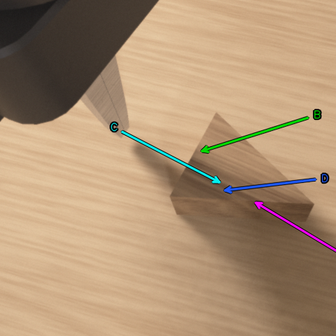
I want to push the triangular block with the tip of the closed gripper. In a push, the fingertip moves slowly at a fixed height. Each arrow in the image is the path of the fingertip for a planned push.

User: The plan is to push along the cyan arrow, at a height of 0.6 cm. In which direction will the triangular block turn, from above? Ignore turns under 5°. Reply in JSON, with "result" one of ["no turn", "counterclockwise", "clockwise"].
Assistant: {"result": "no turn"}
